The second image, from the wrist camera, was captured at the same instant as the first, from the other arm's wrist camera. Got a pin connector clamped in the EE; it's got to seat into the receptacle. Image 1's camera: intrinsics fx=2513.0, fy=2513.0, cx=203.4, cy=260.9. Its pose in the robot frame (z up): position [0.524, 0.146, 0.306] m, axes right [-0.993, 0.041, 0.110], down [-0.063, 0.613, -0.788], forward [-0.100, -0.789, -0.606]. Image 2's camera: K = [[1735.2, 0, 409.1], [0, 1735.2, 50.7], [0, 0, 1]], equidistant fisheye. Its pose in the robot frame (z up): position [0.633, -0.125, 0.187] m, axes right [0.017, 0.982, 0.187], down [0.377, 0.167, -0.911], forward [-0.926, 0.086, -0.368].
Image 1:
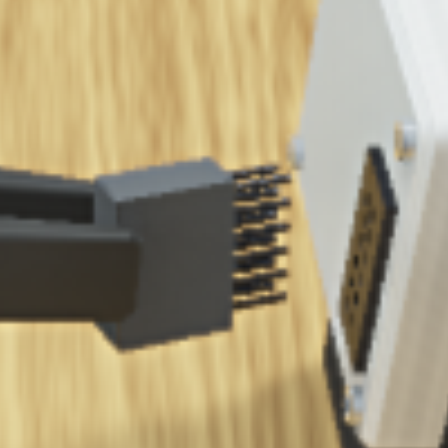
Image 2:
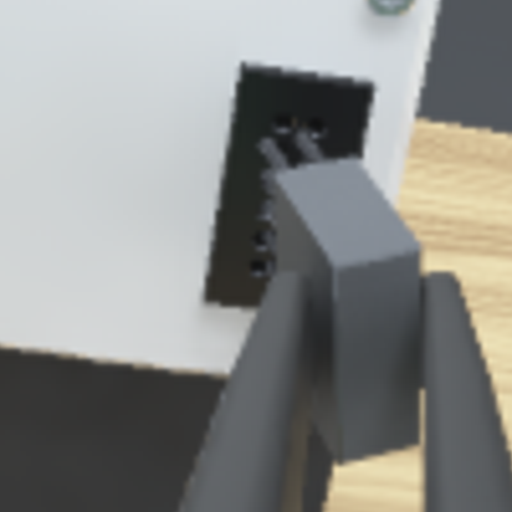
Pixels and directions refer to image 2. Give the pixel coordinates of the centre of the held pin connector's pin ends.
(286, 217)
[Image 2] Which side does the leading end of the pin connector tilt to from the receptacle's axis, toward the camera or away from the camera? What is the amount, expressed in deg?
4° toward
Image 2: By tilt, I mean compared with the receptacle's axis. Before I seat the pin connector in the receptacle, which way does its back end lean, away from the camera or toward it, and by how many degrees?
Away from the camera, by 4 degrees.
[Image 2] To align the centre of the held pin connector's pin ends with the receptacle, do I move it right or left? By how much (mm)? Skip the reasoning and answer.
0.1 mm right
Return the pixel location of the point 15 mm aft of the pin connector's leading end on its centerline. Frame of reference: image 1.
(178, 251)
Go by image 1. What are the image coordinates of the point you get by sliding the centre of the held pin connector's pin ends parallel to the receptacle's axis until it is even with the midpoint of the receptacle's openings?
(363, 234)
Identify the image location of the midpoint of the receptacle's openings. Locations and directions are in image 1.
(359, 260)
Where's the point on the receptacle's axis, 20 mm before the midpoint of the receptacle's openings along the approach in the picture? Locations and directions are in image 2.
(290, 297)
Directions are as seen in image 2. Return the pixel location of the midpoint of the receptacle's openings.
(286, 199)
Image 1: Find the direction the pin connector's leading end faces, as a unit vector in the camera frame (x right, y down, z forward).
[0.91, -0.17, 0.38]
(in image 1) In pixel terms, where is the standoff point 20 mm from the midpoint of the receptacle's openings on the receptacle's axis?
(212, 256)
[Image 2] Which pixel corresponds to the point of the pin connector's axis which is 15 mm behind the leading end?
(339, 298)
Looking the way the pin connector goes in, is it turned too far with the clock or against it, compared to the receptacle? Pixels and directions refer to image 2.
Against it
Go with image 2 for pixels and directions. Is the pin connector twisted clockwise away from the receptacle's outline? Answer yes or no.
No
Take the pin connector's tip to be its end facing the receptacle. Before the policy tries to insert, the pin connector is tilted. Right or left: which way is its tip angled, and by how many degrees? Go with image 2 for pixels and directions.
Left, 17 degrees
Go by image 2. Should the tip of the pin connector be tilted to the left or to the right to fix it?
The tip should be tilted to the right.
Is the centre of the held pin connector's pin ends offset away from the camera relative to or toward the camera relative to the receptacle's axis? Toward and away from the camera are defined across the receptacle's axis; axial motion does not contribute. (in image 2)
Toward
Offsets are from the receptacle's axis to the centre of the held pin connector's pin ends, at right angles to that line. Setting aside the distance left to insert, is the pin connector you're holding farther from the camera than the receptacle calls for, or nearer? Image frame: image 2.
Nearer
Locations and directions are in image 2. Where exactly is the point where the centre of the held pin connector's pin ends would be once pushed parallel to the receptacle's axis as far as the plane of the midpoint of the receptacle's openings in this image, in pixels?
(284, 167)
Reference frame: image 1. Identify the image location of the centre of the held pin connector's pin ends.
(281, 232)
